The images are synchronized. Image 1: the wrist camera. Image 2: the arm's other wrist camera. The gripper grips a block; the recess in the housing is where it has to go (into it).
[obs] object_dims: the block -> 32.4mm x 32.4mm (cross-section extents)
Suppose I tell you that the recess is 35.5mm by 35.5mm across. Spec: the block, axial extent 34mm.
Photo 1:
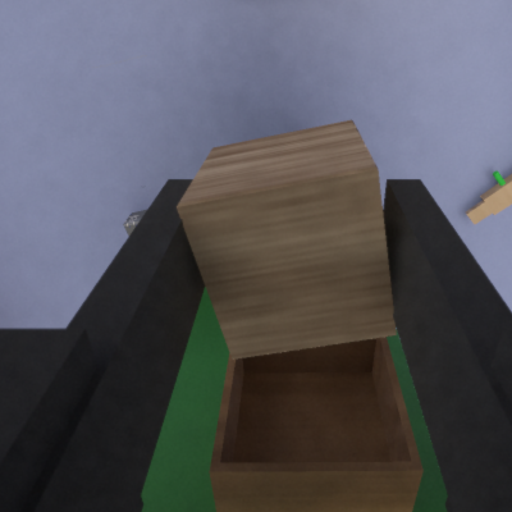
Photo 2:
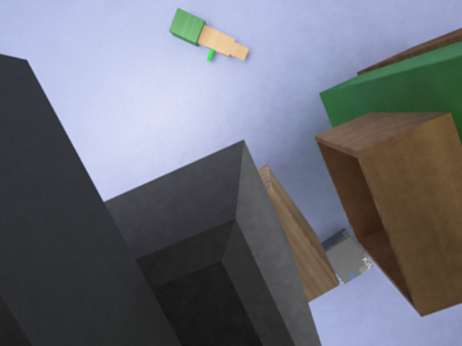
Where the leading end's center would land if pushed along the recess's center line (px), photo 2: (343, 197)
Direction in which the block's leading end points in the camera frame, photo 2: [0.81, -0.56, -0.18]
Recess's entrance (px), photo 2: (357, 209)
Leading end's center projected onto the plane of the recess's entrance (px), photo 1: (309, 345)
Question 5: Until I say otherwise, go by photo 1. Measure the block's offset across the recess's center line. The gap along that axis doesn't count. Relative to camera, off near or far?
Far
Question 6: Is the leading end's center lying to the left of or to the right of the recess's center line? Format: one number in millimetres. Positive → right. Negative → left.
-1
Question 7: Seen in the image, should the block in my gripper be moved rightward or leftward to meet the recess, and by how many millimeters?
Rightward, 1 mm
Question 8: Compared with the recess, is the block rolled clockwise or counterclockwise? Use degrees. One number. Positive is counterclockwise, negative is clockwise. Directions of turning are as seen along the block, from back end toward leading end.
0
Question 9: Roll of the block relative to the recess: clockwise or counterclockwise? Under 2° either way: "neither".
neither
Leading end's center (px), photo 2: (298, 215)
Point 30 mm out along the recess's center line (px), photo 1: (315, 274)
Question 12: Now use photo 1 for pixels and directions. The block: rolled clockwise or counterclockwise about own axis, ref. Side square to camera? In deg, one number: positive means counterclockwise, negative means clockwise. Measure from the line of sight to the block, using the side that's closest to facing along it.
-6
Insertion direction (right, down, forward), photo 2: [0.91, -0.40, -0.12]
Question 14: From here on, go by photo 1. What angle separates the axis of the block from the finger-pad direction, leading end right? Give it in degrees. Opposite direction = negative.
11
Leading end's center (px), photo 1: (310, 299)
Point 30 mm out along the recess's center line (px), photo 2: (253, 250)
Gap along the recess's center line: 15 mm
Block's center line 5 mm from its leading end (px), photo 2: (284, 223)
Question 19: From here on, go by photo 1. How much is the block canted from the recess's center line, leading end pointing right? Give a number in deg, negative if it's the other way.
11
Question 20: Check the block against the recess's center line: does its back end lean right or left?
Left
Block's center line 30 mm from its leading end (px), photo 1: (283, 176)
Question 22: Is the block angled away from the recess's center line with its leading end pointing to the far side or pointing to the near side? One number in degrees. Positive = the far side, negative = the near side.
-1
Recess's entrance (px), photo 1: (311, 385)
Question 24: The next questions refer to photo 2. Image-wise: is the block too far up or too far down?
Too far up
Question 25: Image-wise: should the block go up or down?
Down
